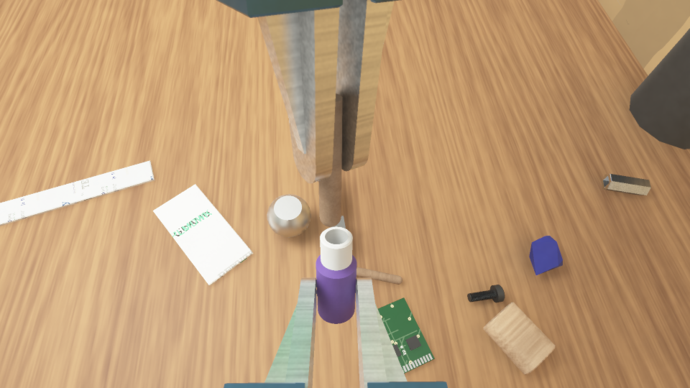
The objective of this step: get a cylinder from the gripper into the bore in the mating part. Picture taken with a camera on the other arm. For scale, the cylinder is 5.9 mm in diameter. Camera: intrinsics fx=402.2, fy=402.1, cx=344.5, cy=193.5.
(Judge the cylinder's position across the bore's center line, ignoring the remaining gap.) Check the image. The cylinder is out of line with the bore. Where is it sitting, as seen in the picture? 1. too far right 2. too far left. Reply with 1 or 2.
2
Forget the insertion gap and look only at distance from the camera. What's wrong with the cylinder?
Too close to the camera.
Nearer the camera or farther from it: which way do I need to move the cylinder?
Farther from it.
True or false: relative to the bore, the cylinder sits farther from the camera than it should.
False
